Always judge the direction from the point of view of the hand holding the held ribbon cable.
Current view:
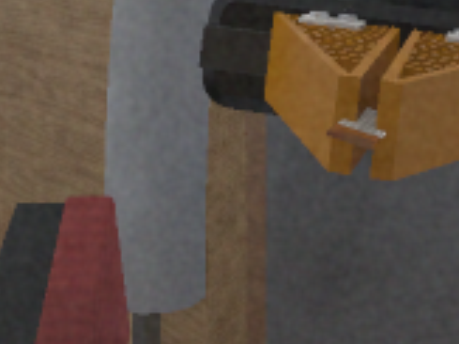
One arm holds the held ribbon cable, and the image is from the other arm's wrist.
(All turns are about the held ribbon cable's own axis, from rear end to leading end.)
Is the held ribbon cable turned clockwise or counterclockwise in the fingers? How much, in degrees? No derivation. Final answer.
9° counterclockwise
